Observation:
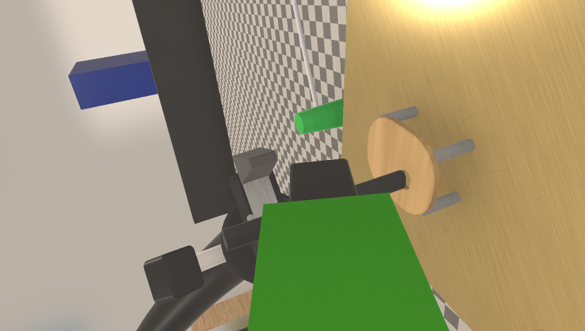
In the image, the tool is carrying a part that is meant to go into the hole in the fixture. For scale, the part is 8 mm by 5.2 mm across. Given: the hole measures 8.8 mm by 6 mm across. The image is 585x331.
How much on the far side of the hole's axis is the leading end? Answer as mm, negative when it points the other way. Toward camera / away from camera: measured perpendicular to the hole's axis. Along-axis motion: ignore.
-4.5
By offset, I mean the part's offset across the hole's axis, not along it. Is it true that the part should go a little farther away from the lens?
Yes
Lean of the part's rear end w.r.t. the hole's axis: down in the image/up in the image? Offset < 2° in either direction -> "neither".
neither
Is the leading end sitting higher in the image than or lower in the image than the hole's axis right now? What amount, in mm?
Higher, 0.8 mm
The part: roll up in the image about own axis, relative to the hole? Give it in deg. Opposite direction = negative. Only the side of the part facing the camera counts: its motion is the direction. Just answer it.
9
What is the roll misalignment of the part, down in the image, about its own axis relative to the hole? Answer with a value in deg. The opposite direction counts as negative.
-9
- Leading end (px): (401, 179)
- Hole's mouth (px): (404, 180)
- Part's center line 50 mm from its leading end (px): (287, 218)
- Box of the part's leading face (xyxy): [397, 169, 406, 188]
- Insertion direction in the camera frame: [0.91, -0.27, 0.31]
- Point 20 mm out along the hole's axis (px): (363, 194)
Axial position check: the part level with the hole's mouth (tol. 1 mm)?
No
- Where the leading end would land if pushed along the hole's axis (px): (409, 176)
